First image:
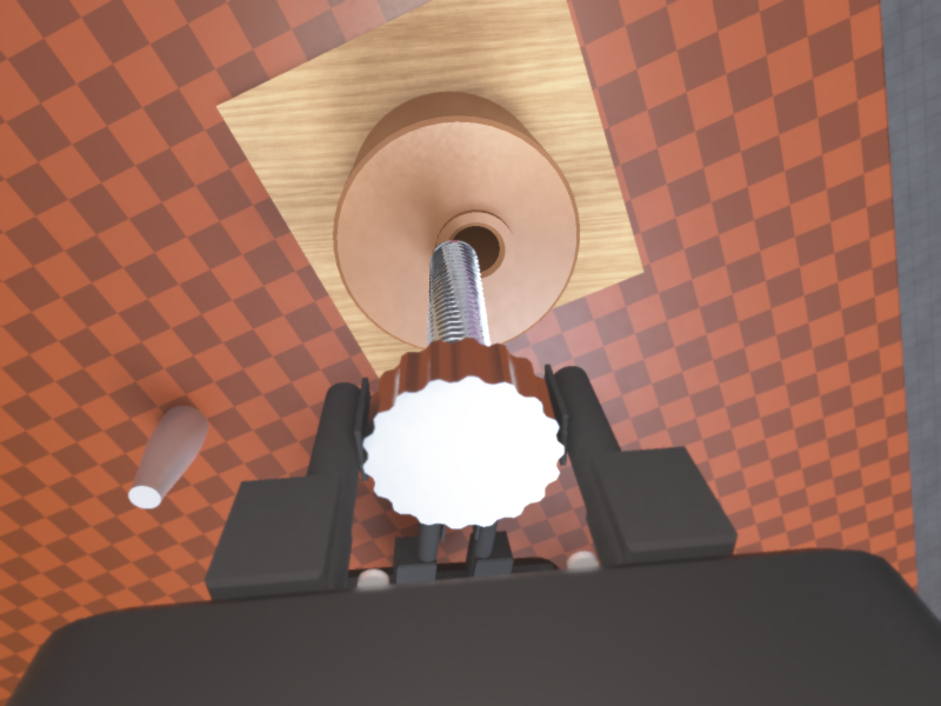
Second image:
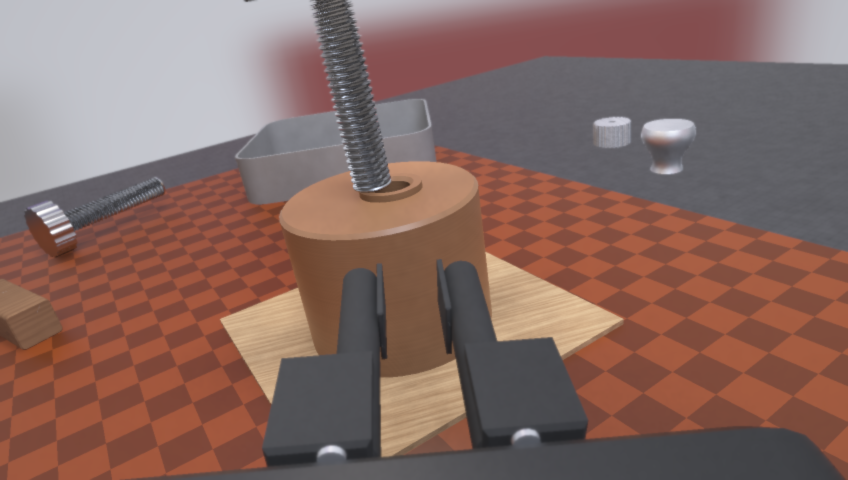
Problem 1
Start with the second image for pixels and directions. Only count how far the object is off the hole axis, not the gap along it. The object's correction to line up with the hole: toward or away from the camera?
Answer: Away
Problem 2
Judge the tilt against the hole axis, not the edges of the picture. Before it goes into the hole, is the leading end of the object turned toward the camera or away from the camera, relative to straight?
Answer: away
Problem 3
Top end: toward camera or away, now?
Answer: toward
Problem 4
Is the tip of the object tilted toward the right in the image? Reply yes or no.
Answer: yes
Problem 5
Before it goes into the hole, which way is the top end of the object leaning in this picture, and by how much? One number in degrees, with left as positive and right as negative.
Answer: 2°
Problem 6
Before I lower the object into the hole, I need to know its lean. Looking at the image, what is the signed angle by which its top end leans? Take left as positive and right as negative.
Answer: 2°
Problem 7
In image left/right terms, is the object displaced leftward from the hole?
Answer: Yes
